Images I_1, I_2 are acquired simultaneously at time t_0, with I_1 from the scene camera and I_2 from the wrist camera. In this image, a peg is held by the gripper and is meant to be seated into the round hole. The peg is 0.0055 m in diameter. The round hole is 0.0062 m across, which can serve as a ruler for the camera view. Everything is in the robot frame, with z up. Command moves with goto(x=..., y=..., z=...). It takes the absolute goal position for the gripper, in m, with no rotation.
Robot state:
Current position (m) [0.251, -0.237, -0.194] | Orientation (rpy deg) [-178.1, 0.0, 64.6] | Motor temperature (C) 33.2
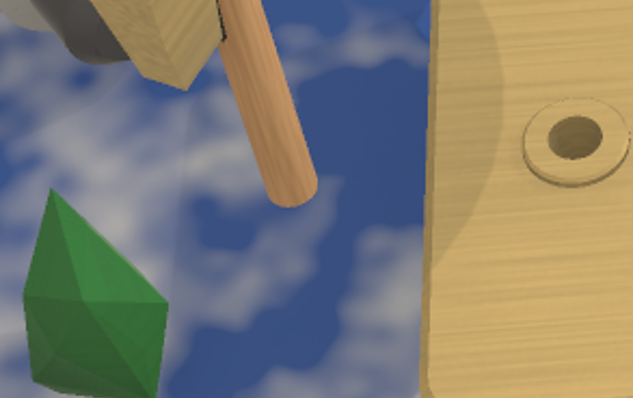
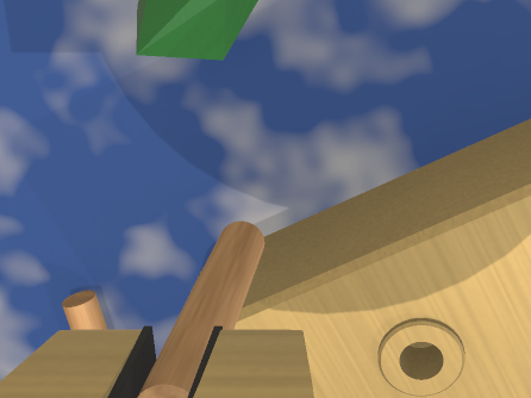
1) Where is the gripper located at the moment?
[0.251, -0.237, -0.194]

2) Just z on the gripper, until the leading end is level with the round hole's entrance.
goto(x=0.251, y=-0.237, z=-0.203)

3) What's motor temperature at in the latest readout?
33.2 C
